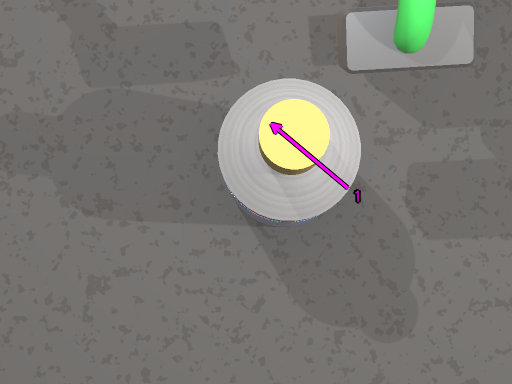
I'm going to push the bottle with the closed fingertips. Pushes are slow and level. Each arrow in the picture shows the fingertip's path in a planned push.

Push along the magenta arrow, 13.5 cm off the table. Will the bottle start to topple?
Yes.
